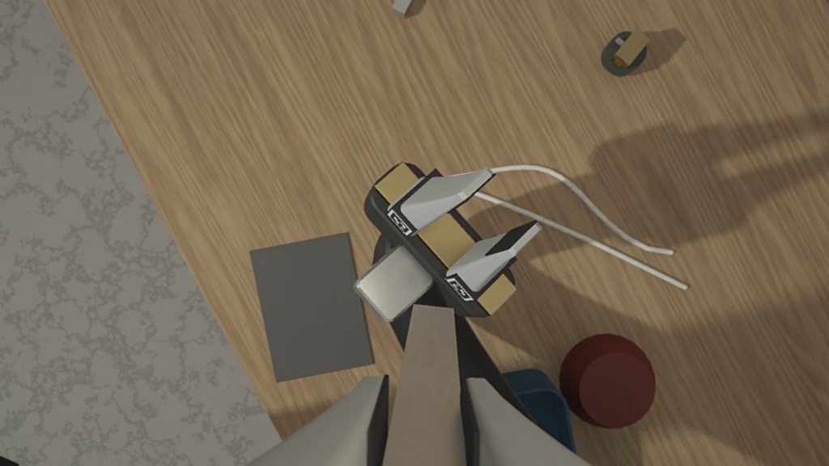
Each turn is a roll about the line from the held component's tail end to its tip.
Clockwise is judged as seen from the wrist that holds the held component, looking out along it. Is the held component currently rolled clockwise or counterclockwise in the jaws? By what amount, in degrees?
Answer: 5 deg clockwise
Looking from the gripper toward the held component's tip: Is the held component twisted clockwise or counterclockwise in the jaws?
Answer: clockwise
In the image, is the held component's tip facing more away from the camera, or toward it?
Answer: away
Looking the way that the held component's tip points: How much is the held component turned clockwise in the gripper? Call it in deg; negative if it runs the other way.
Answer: 5
